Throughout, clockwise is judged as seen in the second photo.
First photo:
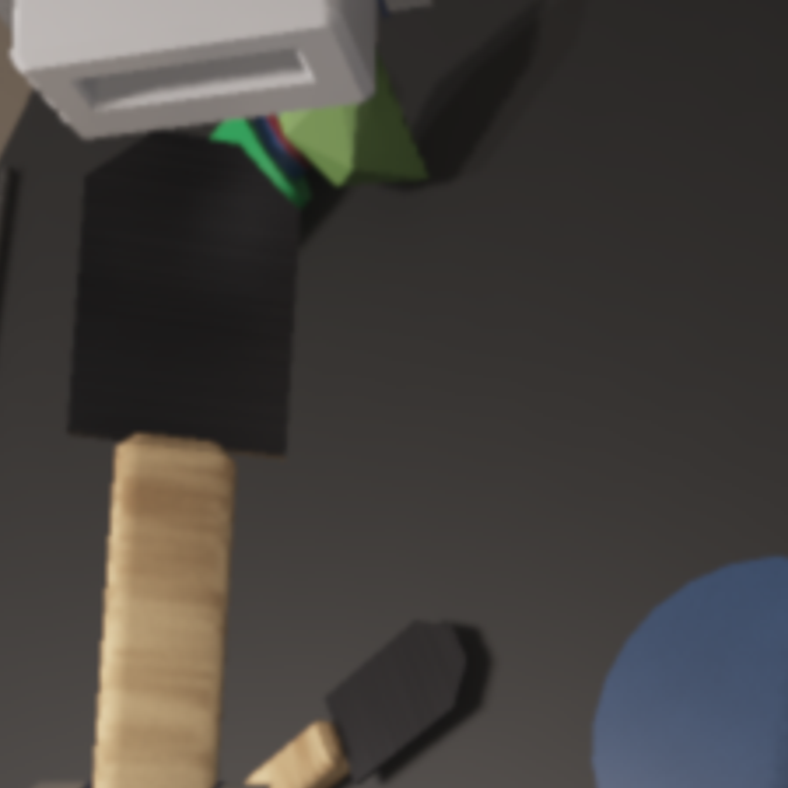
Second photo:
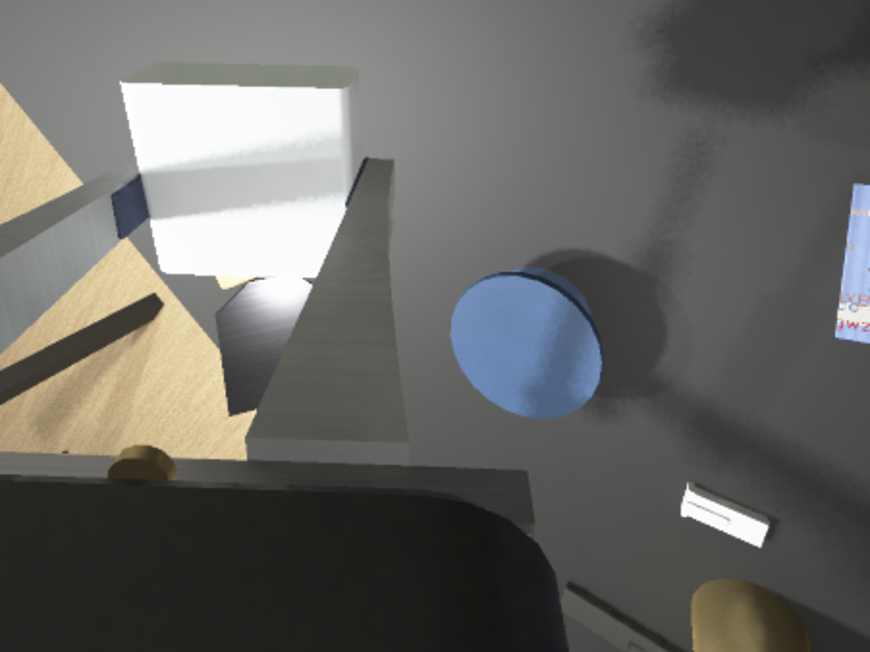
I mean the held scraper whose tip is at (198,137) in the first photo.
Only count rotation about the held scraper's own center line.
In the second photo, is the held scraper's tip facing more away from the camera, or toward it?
Toward
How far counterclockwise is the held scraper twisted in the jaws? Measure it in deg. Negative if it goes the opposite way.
11
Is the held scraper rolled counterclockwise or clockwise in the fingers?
Counterclockwise
